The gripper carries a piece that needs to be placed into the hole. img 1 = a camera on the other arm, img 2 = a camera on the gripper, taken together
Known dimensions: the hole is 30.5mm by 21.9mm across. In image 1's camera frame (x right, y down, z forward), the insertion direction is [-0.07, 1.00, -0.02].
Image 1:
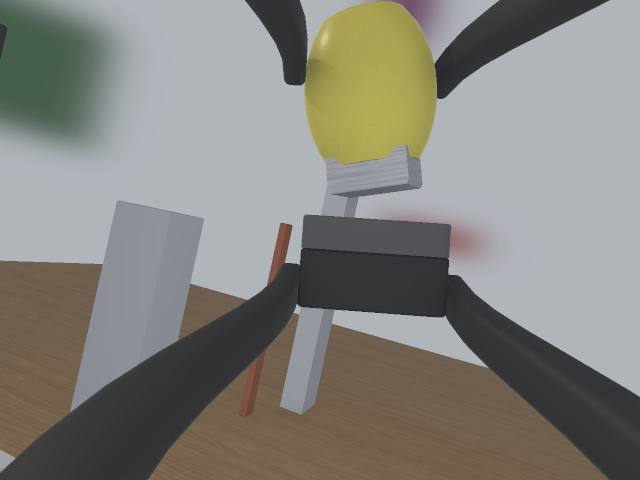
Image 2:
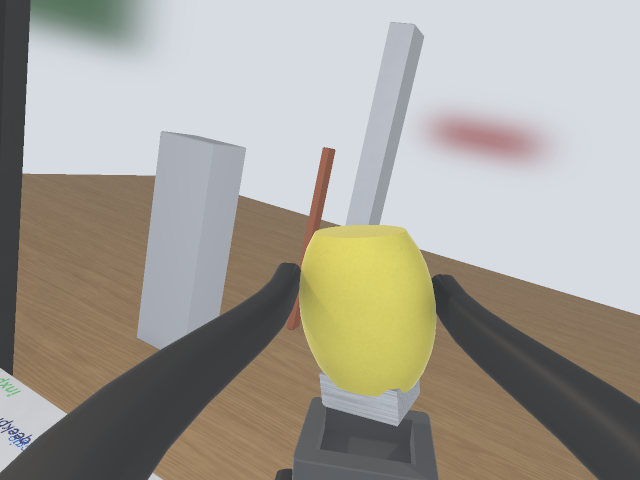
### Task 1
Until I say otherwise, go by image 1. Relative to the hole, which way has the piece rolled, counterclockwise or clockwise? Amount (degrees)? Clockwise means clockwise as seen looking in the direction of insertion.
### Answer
Clockwise, 23°

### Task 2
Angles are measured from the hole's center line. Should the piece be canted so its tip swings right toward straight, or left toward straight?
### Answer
Left

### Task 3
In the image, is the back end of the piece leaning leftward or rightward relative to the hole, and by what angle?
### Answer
Leftward, 9°

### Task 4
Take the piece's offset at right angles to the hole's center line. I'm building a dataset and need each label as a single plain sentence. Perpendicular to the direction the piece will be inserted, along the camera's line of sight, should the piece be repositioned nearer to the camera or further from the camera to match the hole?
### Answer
It should be repositioned nearer to the camera.

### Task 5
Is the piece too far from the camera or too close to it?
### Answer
Too far from the camera, by 2.0 mm.

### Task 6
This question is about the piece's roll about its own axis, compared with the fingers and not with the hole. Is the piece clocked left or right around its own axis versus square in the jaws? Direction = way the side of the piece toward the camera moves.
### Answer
Left

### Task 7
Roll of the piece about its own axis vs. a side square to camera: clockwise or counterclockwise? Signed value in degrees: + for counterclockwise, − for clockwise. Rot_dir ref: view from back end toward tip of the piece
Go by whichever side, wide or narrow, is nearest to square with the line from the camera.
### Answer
-18
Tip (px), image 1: [376, 191]
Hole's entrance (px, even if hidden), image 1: [373, 222]
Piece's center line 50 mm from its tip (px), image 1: [363, 42]
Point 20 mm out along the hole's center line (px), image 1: [377, 161]
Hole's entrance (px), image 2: [367, 433]
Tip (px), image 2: [371, 401]
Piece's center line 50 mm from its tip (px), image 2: [360, 253]
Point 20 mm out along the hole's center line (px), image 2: [372, 378]
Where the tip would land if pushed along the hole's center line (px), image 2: [368, 429]
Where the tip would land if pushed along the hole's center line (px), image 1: [374, 222]
